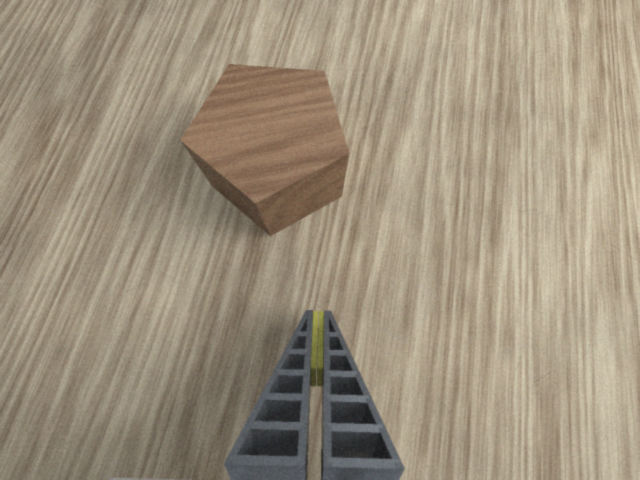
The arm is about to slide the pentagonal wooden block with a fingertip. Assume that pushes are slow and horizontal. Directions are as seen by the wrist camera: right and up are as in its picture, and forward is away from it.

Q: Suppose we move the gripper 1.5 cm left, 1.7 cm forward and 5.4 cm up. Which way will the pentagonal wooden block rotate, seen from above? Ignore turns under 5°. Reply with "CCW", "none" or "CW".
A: none

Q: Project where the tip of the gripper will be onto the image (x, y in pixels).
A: (286, 198)
